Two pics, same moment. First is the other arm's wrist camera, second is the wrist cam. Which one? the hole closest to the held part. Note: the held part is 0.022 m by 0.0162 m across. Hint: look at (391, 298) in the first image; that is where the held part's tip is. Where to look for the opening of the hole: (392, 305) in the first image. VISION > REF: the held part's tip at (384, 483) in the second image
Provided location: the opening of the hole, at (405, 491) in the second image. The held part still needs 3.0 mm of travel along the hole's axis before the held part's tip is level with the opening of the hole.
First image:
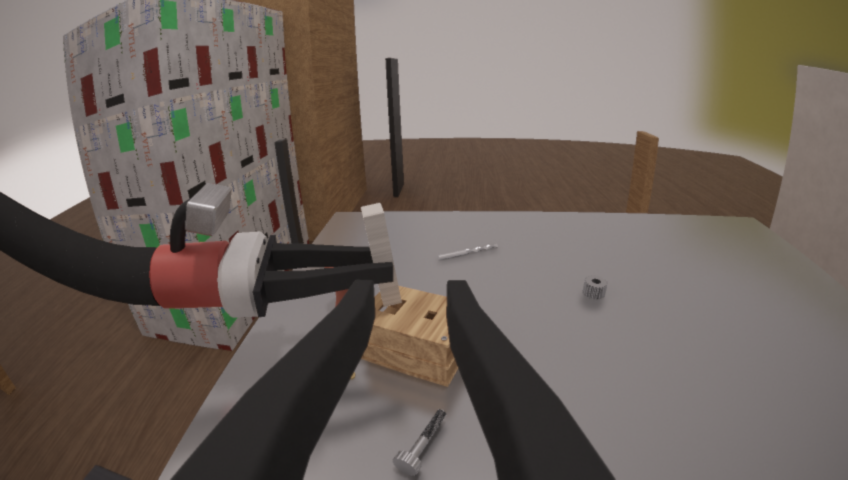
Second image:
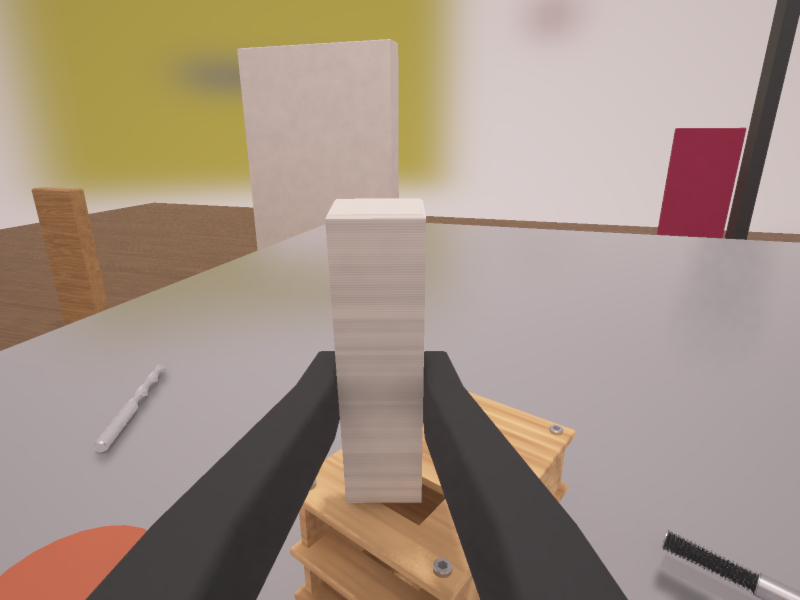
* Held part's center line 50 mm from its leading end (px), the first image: (380, 249)
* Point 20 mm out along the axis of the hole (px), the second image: (405, 436)
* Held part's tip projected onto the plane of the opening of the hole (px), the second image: (384, 491)
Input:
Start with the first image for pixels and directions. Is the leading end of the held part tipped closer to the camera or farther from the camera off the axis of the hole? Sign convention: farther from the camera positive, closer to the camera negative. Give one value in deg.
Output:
0
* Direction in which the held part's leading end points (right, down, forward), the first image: [0.13, 0.88, 0.45]
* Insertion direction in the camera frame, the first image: [0.03, 0.90, 0.43]
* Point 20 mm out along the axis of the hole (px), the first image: (390, 286)
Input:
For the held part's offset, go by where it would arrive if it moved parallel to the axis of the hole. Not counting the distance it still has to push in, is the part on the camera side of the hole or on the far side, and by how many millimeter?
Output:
On the far side, 6.4 mm.
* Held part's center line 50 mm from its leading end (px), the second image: (380, 342)
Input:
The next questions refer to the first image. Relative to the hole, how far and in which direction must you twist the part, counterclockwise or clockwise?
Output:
Twist it 38° clockwise.
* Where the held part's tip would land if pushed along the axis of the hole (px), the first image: (391, 301)
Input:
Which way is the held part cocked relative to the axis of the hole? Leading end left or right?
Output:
Right
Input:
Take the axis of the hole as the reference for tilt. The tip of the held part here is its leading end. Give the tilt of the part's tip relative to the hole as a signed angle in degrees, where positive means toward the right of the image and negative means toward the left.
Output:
+6°
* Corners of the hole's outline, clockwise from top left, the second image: (359, 490), (393, 462), (452, 491), (419, 525)
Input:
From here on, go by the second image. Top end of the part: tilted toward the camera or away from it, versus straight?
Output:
Toward
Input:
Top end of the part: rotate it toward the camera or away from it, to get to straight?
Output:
Away
